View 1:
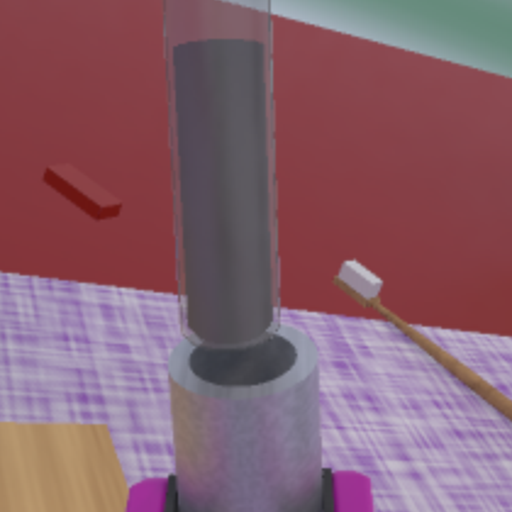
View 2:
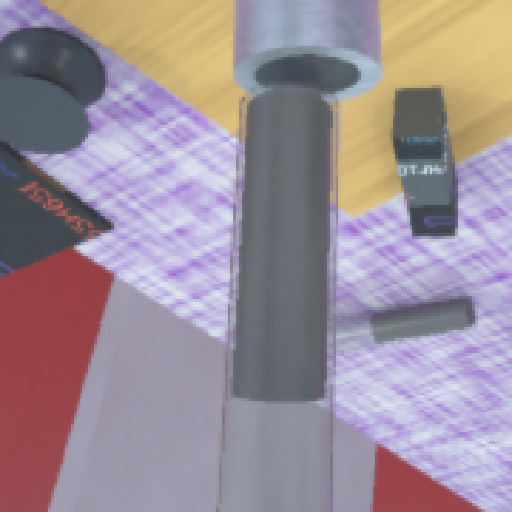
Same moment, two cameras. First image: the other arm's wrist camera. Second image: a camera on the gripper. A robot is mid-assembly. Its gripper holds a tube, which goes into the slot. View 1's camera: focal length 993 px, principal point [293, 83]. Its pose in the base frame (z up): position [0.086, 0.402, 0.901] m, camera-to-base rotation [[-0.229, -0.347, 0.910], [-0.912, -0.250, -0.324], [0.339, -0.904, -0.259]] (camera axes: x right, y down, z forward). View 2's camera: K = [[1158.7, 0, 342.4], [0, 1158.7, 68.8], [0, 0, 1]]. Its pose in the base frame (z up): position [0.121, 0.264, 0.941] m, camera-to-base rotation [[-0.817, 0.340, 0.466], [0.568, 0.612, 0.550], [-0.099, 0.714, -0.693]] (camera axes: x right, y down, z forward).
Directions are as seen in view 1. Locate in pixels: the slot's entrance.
[243, 357]
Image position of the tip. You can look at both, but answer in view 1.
[230, 330]
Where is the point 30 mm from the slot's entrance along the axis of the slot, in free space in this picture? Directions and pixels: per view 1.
[231, 156]
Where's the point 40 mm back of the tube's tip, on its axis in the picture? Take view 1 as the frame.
[219, 60]
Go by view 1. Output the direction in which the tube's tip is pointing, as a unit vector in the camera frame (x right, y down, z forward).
[0.03, 0.98, 0.22]
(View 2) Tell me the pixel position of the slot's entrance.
[307, 76]
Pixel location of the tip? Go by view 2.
[290, 98]
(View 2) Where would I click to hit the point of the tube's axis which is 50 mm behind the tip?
[276, 461]
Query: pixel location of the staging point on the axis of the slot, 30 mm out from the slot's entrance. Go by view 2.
[309, 283]
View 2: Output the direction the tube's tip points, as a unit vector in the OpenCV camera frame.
[0.02, -0.92, 0.39]
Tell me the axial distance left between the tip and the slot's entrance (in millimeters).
2.2 mm
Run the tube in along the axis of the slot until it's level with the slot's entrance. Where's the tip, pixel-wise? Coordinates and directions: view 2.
[290, 84]
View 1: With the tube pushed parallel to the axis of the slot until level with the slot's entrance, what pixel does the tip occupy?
[231, 344]
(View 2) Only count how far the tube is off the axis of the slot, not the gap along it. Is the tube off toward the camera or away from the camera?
away from the camera
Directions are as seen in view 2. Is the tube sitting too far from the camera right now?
Yes
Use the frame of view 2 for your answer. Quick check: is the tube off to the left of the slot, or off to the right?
It's off to the left.
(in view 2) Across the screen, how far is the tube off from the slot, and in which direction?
2.6 mm to the left
